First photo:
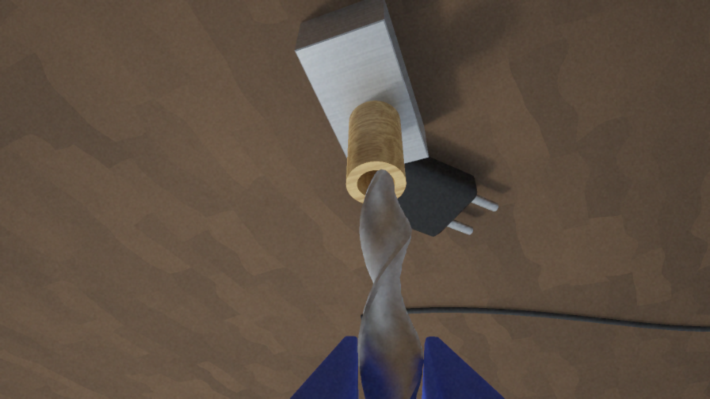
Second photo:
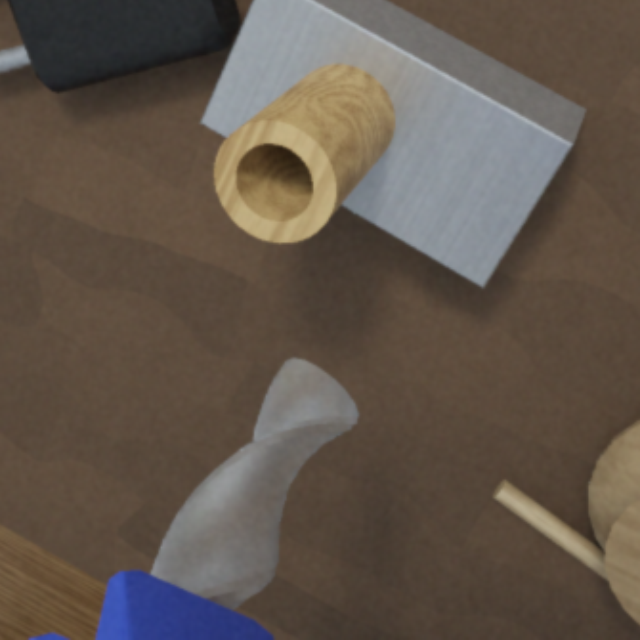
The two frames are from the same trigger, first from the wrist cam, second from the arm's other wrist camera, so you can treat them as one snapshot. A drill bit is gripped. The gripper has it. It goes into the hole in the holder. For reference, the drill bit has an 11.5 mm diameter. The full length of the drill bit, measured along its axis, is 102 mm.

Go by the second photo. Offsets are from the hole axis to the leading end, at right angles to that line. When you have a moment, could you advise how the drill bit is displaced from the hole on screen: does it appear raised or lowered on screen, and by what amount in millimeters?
Lowered, 16 mm
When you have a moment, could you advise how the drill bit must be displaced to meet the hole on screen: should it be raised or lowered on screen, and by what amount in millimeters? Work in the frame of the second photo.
Raised, 16 mm
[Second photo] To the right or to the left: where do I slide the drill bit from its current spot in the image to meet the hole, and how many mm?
To the left, 16 mm
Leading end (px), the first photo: (383, 186)
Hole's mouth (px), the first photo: (375, 184)
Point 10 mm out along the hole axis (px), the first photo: (376, 207)
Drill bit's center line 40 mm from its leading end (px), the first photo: (389, 341)
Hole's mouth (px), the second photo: (274, 182)
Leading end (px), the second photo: (321, 390)
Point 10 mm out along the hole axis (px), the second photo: (248, 207)
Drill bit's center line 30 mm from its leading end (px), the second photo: (227, 540)
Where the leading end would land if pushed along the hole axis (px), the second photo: (376, 302)
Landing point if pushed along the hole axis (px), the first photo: (381, 124)
